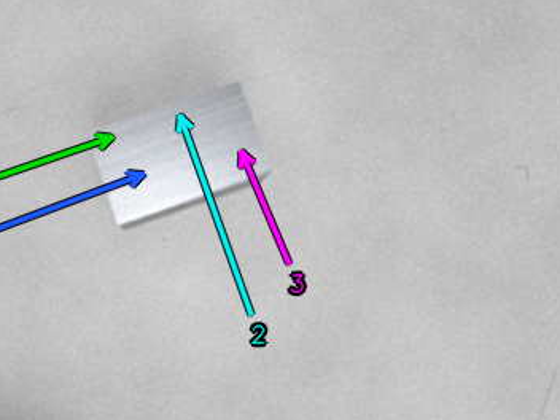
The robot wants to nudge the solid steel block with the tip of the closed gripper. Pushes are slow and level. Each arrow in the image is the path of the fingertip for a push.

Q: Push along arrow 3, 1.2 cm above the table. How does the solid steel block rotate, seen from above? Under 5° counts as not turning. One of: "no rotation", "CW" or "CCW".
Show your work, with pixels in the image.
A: The push goes from (288, 262) to (242, 152).
In the image, it goes mostly up.
The center of mass is at (179, 159).
The push's line passes right of the center of mass.
Pushing up, right of the center of mass, turns it counterclockwise.
Answer: CCW
